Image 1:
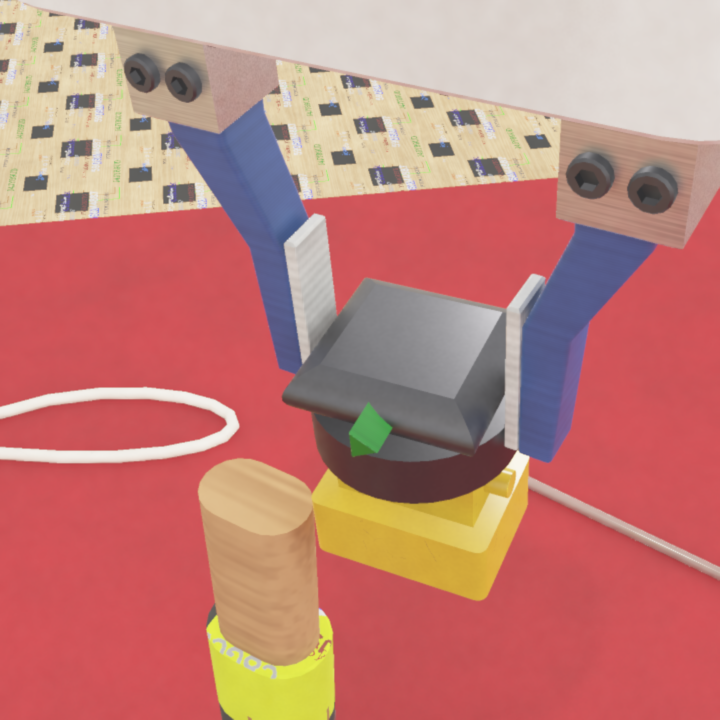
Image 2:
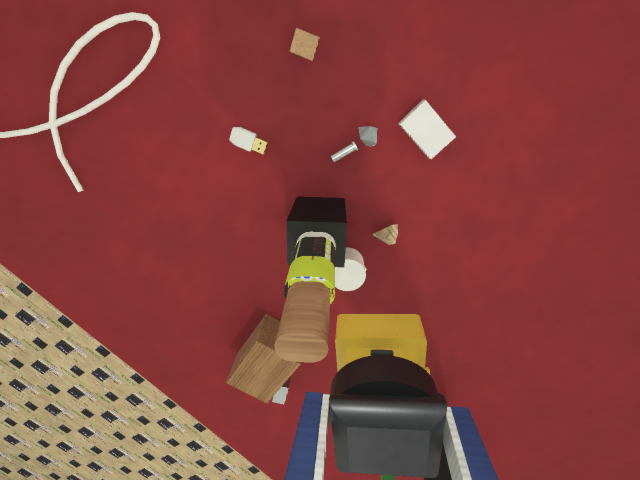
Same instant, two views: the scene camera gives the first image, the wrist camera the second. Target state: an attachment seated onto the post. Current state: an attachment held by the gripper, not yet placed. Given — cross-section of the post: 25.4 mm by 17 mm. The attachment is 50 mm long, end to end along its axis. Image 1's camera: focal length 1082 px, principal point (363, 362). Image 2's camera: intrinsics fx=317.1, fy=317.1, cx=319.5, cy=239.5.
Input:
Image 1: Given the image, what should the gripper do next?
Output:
Swing the attachment's tail end 4° right, pivoting on its leading end. Twist it 5° clockwise, as seen from its tail end. Shift the attachment 0.034 m left and 0.011 m farther from the camera. Then slide it straight on.
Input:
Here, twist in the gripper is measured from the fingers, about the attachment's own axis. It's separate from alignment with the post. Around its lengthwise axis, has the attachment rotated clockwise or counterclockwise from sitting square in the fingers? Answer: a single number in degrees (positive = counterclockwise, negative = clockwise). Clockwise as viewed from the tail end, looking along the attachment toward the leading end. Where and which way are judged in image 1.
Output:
5
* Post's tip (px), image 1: (255, 495)
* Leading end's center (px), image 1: (424, 524)
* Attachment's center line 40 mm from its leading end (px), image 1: (415, 379)
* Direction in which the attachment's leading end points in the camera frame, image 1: [0.08, 0.74, 0.67]
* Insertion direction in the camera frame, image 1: [0.00, 0.75, 0.66]
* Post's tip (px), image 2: (301, 348)
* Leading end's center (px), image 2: (378, 337)
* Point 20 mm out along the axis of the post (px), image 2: (296, 382)
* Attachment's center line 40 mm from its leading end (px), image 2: (385, 422)
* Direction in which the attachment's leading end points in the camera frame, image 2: [0.11, -0.43, 0.90]
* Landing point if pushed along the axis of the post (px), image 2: (377, 335)
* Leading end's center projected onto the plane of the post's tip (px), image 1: (423, 530)
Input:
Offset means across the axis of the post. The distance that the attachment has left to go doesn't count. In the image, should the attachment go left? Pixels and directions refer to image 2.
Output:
Yes
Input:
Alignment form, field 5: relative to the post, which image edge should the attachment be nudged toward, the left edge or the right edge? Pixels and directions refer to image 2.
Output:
Left edge
